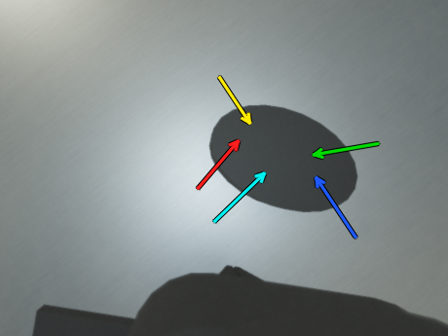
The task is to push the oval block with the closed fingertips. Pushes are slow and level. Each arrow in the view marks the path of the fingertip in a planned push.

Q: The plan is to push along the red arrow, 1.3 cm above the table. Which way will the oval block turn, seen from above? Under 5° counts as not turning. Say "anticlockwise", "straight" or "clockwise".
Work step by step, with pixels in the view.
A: The push goes from (198, 188) to (237, 141).
In the view, it goes mostly up.
The center of mass is at (278, 160).
The push's line passes left of the center of mass.
Pushing up, left of the center of mass, turns it clockwise.
Answer: clockwise
